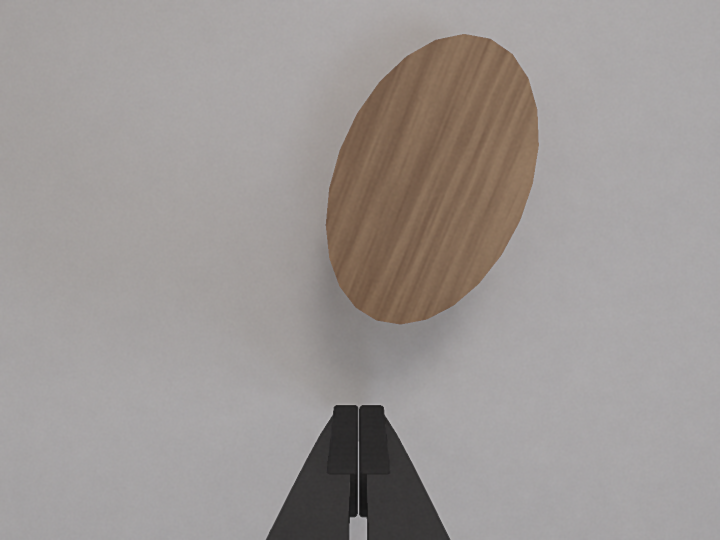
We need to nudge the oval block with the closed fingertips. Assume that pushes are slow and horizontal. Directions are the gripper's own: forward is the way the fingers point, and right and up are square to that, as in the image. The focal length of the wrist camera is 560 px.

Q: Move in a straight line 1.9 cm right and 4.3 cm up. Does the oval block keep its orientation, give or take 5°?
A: No.

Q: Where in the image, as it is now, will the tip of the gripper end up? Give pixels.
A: [442, 246]

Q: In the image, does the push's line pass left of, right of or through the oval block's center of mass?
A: Right of it
